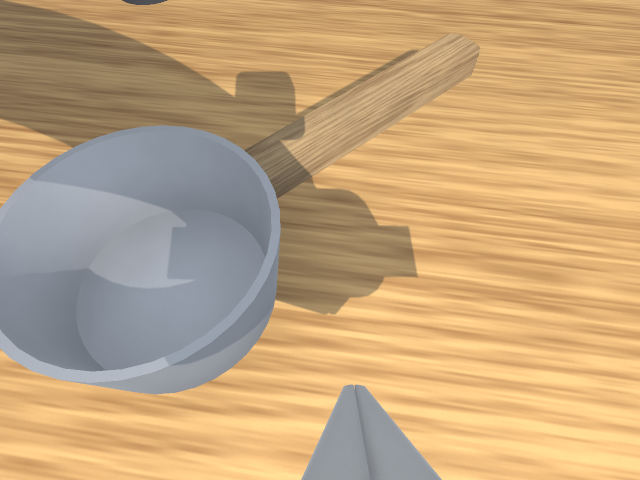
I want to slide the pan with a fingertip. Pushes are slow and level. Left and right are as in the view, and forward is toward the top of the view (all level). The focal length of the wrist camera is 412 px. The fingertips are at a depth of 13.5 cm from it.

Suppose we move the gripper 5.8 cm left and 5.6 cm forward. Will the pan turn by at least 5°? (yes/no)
no

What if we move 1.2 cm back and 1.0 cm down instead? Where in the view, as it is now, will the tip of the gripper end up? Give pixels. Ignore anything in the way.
(353, 434)

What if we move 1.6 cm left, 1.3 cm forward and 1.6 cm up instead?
(304, 335)

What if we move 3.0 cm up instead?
(361, 367)
